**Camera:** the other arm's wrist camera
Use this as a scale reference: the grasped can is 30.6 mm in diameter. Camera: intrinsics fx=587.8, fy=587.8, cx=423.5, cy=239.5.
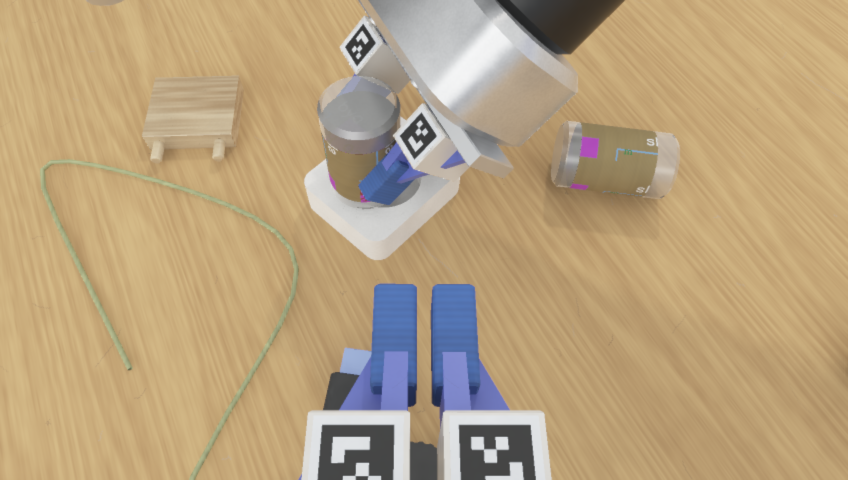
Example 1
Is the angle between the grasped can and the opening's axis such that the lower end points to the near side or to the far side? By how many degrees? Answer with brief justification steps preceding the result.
If it were straight, the grasped can would be seen about 36° from end-on
It's seen about 34° from end-on
Its upper end leans 36 - 34 = 2° to the near side, so its lower end points to the far side
Answer: far side, 2°
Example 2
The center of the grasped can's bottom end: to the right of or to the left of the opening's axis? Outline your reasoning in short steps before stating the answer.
Lower end at (365, 182), opening at (384, 176)
Gap along the axis ≈ 1.9 mm
Pushed straight in, it lands at (365, 184)
Its miss has a component of 19.2 px left
Scale that way ≈ 2.24 px/mm
Offset = 19.2 / 2.24 = 8.6 mm
Answer: left
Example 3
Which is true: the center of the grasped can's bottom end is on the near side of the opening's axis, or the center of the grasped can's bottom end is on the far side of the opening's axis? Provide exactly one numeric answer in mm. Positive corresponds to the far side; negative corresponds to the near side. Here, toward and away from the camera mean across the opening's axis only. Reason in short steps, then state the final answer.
Lower end at (365, 182), opening at (384, 176)
Gap along the axis ≈ 1.9 mm
Pushed straight in, it lands at (365, 184)
Its miss has a component of 6.5 px to the near side
Scale that way ≈ 1.82 px/mm
Offset = 6.5 / 1.82 = 3.6 mm
Answer: -3.6
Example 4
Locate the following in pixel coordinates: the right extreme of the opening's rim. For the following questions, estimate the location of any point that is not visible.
(421, 173)
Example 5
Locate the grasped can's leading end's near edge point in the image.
(367, 207)
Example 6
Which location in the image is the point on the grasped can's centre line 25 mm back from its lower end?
(362, 147)
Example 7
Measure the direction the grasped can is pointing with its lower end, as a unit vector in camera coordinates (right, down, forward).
[-0.04, 0.47, 0.88]
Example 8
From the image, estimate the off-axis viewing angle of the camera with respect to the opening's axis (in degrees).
36°
